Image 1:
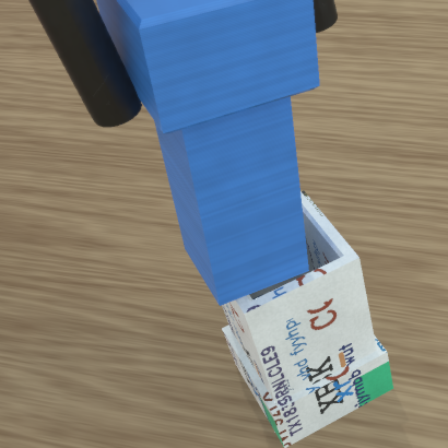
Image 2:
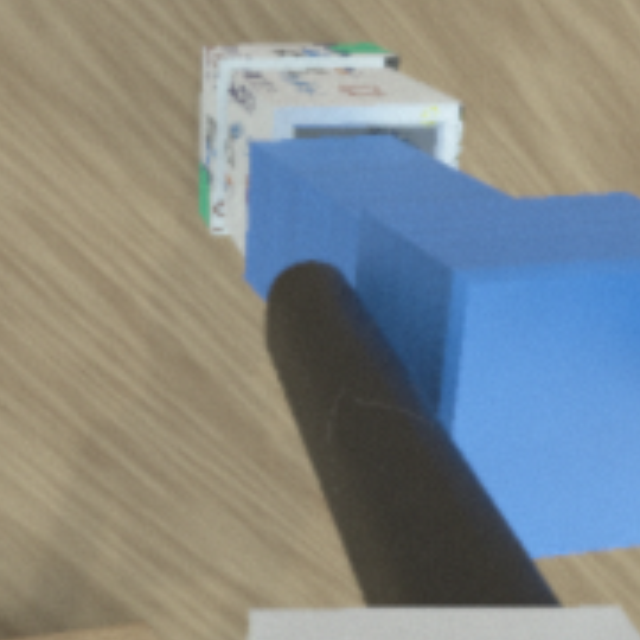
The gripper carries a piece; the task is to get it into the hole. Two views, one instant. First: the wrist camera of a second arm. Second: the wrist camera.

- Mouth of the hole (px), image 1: (276, 247)
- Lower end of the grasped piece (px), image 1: (246, 259)
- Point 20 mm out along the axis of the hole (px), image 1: (257, 183)
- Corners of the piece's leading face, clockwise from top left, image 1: (184, 249), (269, 218), (309, 270), (219, 306)
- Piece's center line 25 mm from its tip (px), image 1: (230, 173)
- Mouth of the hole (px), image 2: (362, 199)
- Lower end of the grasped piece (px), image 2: (315, 207)
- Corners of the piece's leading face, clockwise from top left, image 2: (249, 141), (387, 134), (376, 269), (244, 278)
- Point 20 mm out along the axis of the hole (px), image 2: (408, 239)
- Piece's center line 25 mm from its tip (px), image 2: (386, 260)
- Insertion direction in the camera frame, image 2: [-0.07, -0.31, 0.95]
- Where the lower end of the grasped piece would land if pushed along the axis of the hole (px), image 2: (313, 204)
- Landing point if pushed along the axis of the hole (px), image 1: (247, 263)
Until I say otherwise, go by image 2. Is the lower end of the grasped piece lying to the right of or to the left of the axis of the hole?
Left
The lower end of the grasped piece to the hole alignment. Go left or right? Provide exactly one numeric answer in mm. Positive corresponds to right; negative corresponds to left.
7.8
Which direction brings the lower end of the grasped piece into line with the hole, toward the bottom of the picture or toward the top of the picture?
Up
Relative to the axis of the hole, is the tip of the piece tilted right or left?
Left
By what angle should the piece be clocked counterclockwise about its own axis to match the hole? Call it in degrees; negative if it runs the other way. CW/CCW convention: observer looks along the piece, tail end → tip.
0
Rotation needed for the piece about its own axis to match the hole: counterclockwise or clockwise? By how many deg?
0 degrees
